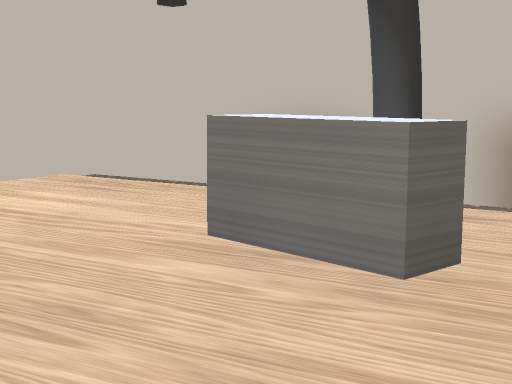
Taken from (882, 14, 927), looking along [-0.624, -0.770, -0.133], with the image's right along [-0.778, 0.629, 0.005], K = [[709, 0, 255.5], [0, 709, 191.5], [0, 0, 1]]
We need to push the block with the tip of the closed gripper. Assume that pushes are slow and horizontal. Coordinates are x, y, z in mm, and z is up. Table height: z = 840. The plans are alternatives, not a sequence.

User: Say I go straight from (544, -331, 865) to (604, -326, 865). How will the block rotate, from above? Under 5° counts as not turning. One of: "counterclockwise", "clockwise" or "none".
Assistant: counterclockwise

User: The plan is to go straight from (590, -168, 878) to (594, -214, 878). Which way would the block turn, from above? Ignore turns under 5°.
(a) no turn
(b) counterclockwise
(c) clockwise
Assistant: a

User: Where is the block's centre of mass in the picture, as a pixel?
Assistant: (324, 183)
